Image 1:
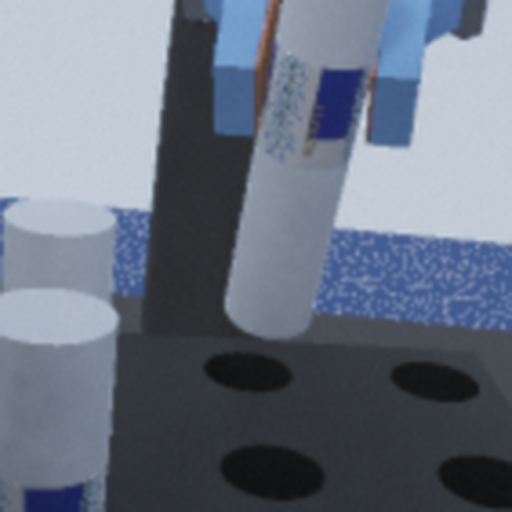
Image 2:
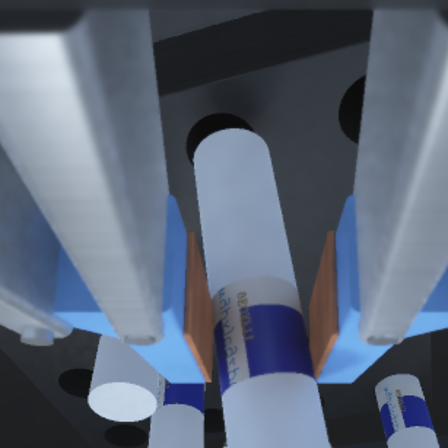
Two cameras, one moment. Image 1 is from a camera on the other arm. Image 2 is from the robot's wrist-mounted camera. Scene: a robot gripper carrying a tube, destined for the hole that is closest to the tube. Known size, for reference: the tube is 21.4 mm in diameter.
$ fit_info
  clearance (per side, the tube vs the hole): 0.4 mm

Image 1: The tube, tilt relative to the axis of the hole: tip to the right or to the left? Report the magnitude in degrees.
Left, 4°

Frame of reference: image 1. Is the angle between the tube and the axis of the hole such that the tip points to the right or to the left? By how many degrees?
Left, 4°

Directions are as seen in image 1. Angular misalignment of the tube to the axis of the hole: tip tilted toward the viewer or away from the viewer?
Away

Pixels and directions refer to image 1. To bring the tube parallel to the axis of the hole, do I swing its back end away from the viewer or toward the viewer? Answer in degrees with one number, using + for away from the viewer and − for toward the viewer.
15

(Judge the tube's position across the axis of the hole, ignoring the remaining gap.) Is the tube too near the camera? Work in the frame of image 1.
No

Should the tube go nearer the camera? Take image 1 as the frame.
Yes

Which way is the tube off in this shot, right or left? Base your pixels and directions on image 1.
It's off to the right.

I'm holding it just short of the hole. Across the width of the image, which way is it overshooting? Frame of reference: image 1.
To the right.
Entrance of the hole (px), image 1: [248, 371]
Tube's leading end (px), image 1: [267, 313]
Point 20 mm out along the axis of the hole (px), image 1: [256, 295]
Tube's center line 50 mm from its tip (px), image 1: [306, 136]
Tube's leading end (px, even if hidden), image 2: [231, 156]
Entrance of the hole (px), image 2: [222, 148]
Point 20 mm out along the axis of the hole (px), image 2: [222, 184]
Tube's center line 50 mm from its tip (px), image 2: [255, 308]
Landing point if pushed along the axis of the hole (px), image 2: [230, 132]
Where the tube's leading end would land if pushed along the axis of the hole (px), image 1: [261, 364]

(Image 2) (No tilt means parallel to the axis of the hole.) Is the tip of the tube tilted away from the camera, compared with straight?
No

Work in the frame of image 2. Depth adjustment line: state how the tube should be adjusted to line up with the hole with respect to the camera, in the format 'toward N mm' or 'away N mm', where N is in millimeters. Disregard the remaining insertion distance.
away 5.0 mm
